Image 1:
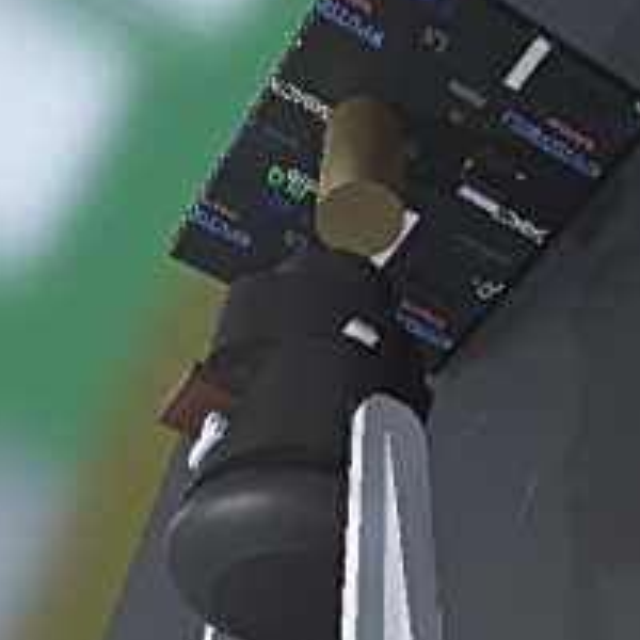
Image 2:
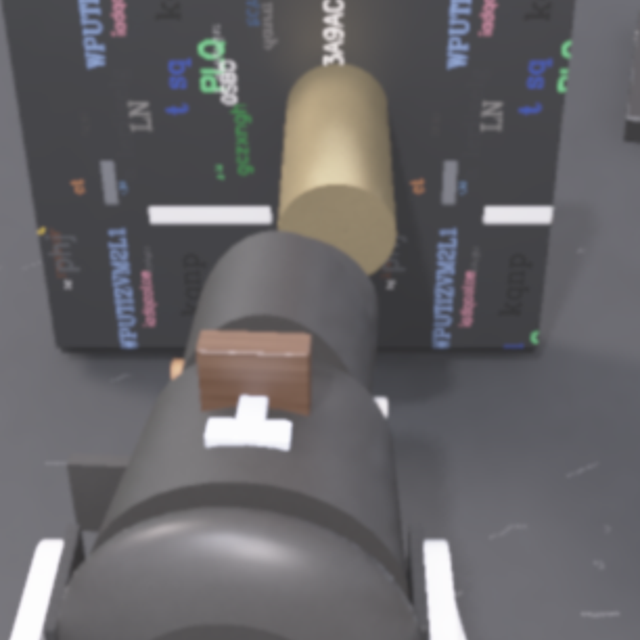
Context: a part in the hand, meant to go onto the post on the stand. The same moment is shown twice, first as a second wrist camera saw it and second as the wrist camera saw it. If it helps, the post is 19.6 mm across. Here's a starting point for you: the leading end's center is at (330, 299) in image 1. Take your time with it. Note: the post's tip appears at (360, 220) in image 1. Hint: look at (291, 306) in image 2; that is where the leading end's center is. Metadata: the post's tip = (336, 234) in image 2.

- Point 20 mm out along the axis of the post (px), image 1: (358, 272)
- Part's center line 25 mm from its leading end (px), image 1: (320, 386)
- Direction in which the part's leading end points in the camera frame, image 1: [0.03, -0.59, 0.81]
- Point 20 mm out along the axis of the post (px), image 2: (336, 306)
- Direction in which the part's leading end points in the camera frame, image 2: [0.06, -0.55, 0.84]
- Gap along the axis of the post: 23.0 mm
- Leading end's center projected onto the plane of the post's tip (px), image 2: (295, 223)
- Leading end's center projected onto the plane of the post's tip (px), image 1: (335, 238)
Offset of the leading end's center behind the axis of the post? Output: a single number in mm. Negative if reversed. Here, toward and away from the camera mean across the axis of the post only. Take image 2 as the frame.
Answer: -1.9
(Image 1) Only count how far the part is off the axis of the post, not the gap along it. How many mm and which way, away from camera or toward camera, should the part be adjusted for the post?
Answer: 5.0 mm toward the camera.
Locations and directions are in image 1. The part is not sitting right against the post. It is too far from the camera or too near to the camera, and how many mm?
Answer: Too far from the camera, by 5.0 mm.
